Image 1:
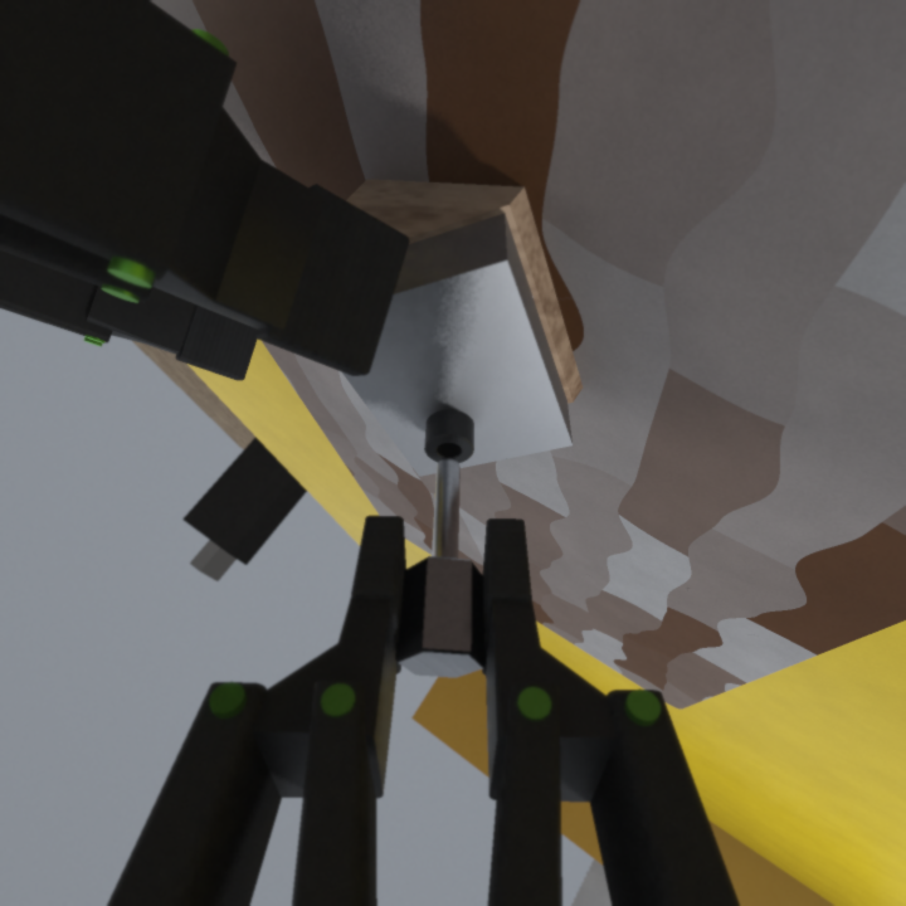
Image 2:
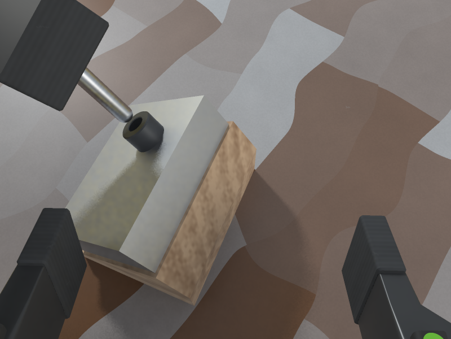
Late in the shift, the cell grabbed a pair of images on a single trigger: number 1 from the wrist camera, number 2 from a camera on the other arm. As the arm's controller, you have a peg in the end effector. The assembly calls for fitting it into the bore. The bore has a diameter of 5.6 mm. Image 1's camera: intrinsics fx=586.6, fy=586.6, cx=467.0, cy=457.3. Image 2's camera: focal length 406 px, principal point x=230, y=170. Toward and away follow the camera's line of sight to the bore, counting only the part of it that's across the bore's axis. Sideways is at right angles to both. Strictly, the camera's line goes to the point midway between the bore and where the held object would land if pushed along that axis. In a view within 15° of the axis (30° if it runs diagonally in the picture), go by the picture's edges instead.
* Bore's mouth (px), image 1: x=449, y=450
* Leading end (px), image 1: x=448, y=459
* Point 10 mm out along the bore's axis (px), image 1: x=447, y=487
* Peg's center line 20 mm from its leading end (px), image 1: x=445, y=537
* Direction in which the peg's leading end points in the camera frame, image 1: [0.01, -0.80, 0.60]
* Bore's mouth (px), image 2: x=135, y=124
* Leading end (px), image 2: x=130, y=119
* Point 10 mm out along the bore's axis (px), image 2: x=112, y=103
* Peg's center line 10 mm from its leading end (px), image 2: x=106, y=98
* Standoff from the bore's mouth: 2 mm
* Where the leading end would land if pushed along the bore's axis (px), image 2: x=135, y=124
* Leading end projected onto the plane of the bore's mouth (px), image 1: x=449, y=450
